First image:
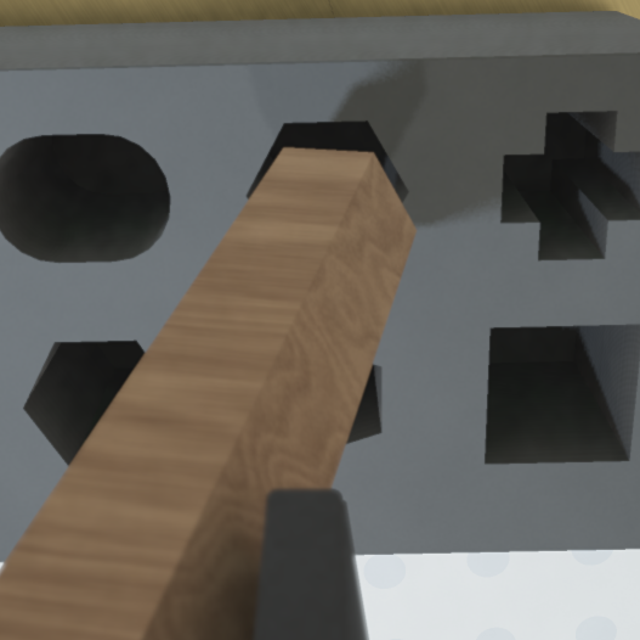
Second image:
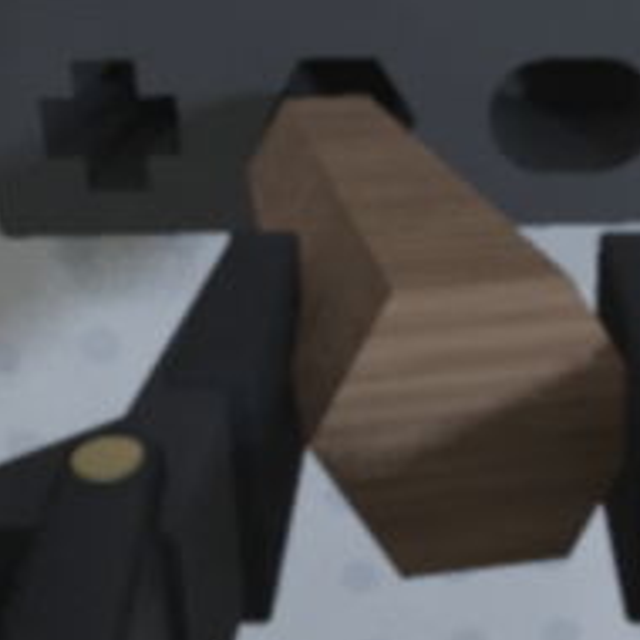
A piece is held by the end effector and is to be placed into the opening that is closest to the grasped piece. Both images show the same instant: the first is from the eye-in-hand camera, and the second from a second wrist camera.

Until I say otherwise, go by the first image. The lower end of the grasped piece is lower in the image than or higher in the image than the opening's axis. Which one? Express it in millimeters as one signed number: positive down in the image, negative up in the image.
-0.9
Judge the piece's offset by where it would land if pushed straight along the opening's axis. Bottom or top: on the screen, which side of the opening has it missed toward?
top
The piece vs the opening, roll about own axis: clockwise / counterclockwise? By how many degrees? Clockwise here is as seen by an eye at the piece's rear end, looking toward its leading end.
1.4 deg clockwise
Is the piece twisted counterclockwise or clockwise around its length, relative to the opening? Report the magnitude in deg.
1.4 deg clockwise
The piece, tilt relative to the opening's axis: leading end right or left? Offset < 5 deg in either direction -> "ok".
right
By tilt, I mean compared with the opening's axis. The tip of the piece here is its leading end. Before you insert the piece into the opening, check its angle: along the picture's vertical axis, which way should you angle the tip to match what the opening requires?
Down
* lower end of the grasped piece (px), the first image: (329, 224)
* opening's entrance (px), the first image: (327, 193)
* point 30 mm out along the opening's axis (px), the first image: (328, 235)
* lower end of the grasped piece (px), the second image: (329, 167)
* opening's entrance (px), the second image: (341, 121)
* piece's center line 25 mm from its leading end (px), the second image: (345, 194)
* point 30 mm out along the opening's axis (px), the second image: (327, 170)
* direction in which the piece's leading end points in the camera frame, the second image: [-0.21, -0.23, 0.95]
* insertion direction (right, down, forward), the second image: [0.00, -0.38, 0.93]
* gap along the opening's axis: 25.8 mm
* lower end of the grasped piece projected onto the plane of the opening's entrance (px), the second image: (341, 126)
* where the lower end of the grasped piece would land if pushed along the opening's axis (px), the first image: (328, 189)
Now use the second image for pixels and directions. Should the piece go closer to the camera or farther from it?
Closer
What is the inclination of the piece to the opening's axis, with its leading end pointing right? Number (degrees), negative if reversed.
-8.7
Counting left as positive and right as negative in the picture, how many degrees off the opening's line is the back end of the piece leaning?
-8.7°
